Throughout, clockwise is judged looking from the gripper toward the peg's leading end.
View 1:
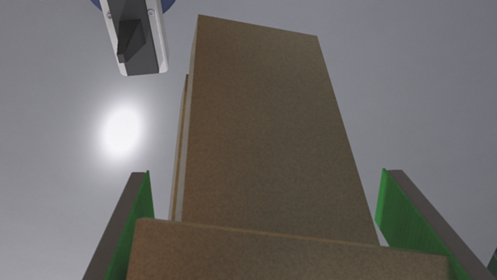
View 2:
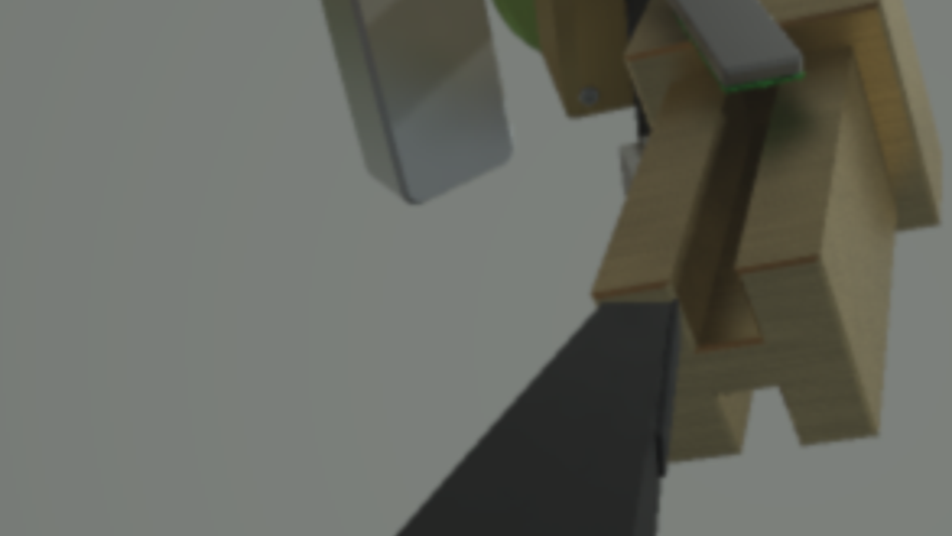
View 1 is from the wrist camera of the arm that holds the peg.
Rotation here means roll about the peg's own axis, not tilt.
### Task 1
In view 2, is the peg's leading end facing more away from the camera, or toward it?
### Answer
Toward

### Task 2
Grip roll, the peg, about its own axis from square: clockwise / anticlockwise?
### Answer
Clockwise

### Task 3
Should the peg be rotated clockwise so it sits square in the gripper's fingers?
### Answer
No
